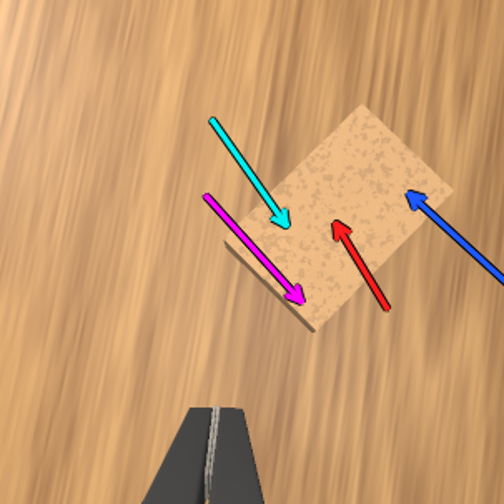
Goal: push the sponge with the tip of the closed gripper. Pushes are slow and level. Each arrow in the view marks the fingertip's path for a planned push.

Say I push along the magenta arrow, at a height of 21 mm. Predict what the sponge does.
It slides, and turns counterclockwise by about 45° (seen from above).
